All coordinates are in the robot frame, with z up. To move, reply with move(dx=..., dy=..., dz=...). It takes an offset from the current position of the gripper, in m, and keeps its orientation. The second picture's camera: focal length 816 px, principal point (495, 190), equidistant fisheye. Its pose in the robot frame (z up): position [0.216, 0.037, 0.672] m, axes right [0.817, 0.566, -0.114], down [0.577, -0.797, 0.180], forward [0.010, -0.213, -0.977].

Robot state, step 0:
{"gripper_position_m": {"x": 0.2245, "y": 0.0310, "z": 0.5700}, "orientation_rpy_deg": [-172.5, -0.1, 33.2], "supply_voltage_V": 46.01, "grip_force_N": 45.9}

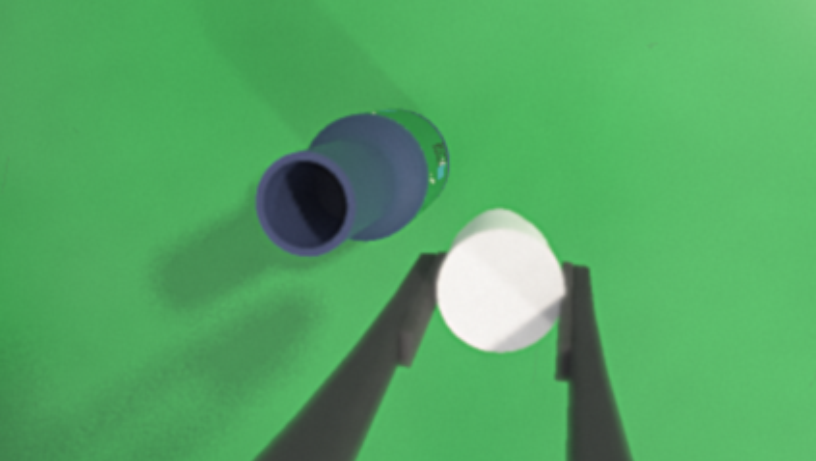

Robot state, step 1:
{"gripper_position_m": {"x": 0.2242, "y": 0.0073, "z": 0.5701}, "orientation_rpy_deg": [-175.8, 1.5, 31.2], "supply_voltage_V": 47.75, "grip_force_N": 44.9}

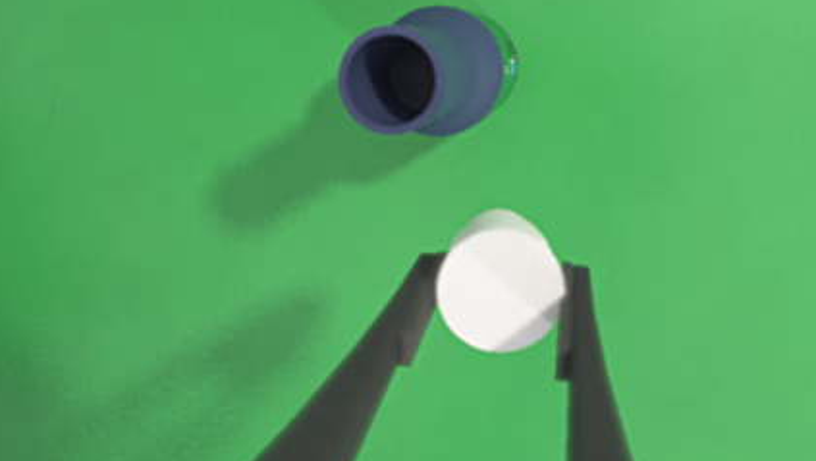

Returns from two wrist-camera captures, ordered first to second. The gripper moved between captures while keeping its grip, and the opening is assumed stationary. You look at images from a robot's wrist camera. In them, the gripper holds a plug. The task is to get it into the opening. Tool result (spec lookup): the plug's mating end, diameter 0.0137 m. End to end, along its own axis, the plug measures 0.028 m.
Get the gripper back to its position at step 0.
move(dx=0.0003, dy=0.0237, dz=-0.0001)

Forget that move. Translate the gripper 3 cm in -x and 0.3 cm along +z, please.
move(dx=-0.0300, dy=0.0000, dz=0.0030)
